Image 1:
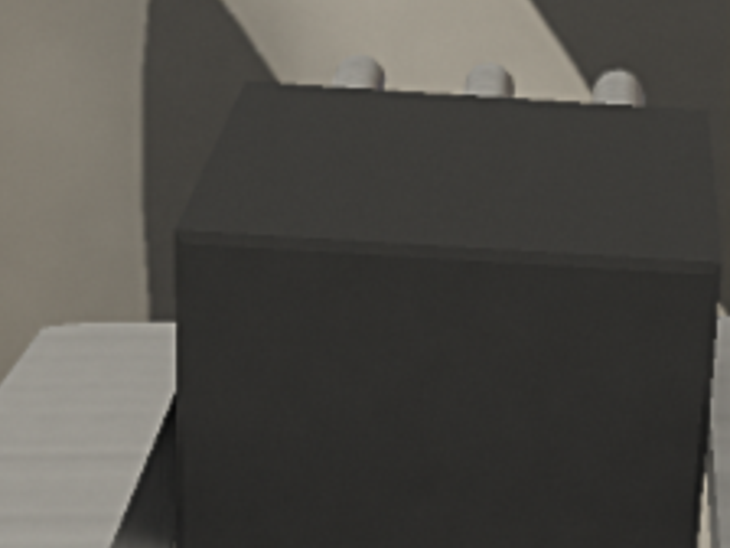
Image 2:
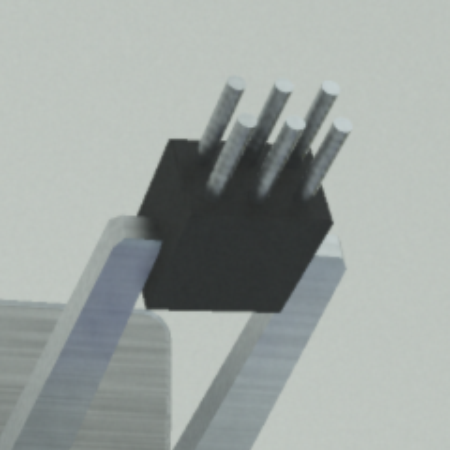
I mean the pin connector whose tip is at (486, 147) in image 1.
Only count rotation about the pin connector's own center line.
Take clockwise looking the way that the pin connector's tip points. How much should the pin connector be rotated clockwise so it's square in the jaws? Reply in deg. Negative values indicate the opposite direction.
-4
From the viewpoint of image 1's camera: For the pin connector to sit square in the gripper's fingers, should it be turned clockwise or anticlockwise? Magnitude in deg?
anticlockwise, 4°
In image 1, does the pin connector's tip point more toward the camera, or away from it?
away
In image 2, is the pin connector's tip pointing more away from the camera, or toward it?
toward
